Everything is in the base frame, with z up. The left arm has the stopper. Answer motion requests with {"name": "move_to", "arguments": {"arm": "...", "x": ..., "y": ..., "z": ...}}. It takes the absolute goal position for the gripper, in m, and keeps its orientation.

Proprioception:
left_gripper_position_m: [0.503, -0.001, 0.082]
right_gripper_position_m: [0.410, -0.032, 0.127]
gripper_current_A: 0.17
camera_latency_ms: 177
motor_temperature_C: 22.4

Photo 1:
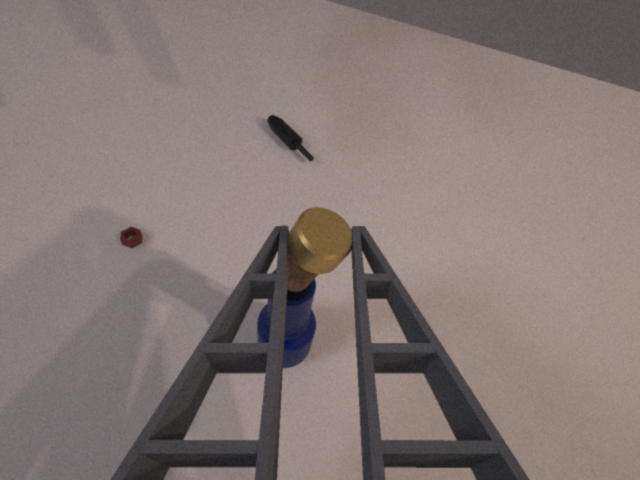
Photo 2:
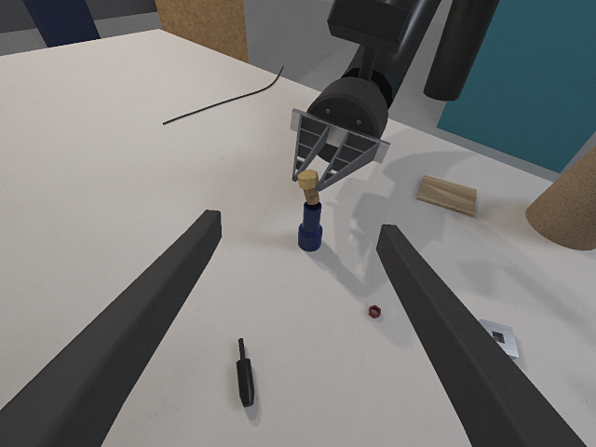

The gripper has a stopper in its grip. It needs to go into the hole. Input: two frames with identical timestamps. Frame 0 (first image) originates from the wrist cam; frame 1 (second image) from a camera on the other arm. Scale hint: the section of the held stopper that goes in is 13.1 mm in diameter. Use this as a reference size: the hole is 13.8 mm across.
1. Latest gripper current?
0.17 A
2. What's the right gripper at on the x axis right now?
0.410
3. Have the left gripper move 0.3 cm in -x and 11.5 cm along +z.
{"name": "move_to", "arguments": {"arm": "left", "x": 0.500, "y": -0.001, "z": 0.197}}
